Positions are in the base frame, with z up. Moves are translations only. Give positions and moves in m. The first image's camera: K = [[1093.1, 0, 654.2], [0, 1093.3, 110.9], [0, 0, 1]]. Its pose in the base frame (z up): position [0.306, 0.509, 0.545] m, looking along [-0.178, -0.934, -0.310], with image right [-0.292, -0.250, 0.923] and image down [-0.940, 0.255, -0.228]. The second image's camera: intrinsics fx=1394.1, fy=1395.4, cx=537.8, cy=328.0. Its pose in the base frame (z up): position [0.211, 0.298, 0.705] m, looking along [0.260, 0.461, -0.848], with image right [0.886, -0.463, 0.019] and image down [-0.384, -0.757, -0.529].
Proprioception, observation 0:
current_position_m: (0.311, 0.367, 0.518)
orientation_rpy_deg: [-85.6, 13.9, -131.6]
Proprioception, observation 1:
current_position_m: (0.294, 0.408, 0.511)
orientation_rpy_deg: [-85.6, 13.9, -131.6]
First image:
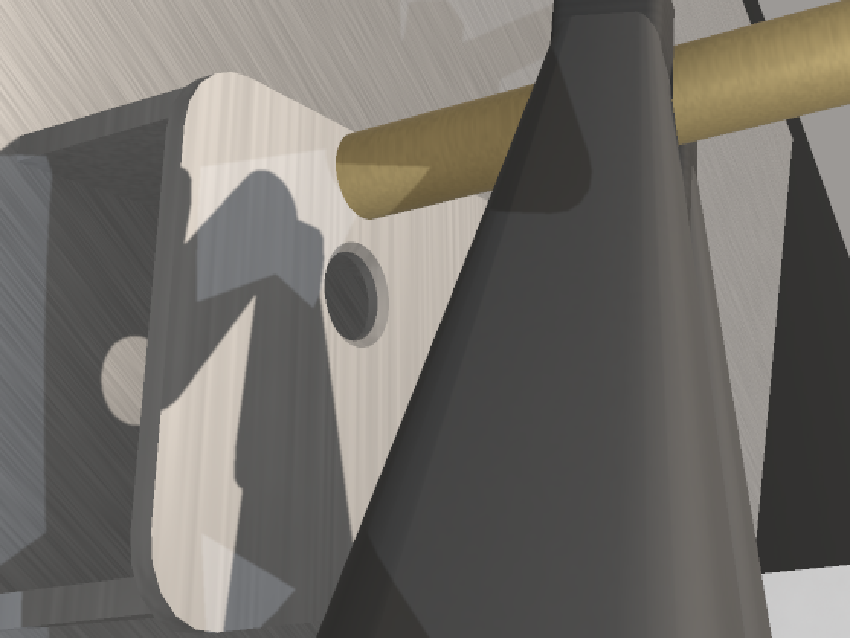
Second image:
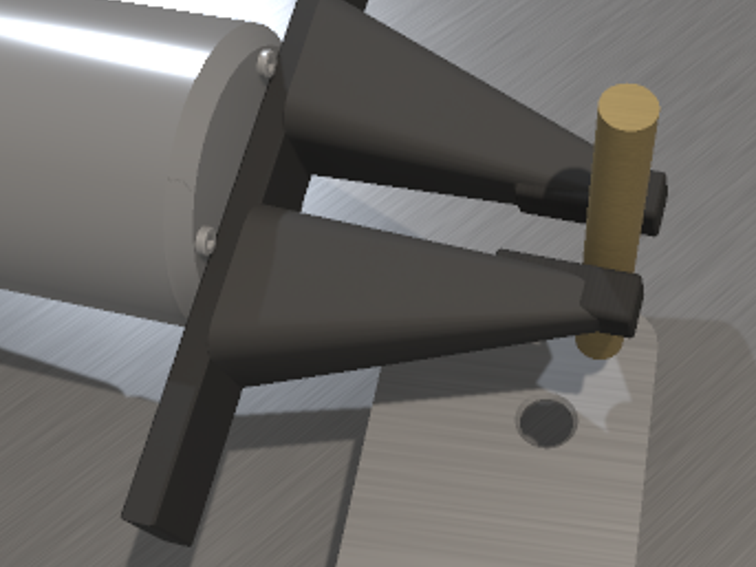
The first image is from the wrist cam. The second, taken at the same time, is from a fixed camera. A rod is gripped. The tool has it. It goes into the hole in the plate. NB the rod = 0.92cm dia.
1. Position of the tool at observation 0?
(0.311, 0.367, 0.518)

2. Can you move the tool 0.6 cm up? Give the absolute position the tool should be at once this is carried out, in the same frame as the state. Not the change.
(0.294, 0.408, 0.517)

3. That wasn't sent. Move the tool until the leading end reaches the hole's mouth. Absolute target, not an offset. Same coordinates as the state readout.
(0.280, 0.402, 0.501)

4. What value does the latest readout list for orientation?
[-85.6, 13.9, -131.6]
